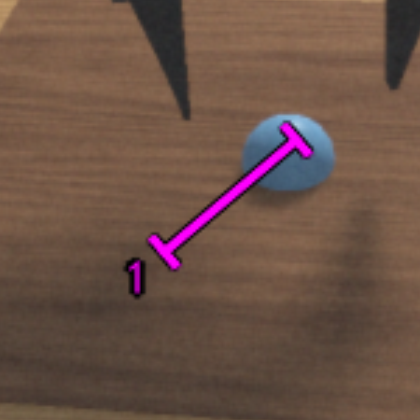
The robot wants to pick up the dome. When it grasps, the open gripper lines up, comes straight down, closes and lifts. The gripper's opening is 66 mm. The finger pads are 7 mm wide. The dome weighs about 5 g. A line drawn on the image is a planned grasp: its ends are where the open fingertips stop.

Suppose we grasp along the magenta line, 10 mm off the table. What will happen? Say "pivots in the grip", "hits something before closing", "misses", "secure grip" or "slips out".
hits something before closing
